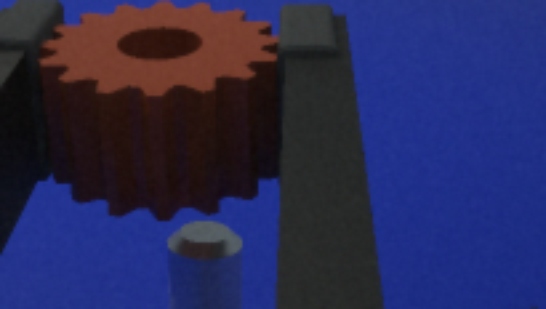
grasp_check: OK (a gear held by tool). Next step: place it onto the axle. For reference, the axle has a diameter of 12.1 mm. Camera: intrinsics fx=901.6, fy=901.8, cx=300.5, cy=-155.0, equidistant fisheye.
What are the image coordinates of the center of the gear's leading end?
[166, 157]
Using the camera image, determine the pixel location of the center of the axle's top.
[204, 231]
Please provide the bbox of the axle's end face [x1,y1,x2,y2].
[179, 220, 230, 242]
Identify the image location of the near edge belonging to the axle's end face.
[205, 242]
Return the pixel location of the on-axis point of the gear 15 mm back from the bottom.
[161, 68]
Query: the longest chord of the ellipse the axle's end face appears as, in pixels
51 px
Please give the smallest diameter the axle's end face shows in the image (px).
22 px
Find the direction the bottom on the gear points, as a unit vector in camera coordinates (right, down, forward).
[0.00, 0.98, 0.17]
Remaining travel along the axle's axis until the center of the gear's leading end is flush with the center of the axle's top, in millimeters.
14 mm
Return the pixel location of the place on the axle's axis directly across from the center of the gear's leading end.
[204, 152]
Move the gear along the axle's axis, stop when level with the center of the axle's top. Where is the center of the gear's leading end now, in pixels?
[168, 237]
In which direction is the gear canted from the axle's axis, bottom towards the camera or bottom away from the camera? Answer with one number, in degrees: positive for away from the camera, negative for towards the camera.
8
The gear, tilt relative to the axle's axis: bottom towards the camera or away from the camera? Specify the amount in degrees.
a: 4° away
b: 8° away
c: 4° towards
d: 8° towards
b
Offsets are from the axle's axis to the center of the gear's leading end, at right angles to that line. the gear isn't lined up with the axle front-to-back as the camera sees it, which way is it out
forward, toward the camera
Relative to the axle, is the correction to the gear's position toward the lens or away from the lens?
Away from the lens
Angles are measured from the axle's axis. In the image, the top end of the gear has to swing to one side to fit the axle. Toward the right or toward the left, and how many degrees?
Toward the right, 2°
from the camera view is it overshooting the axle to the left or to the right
to the left
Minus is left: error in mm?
-6 mm
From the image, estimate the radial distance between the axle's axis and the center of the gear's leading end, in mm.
6 mm
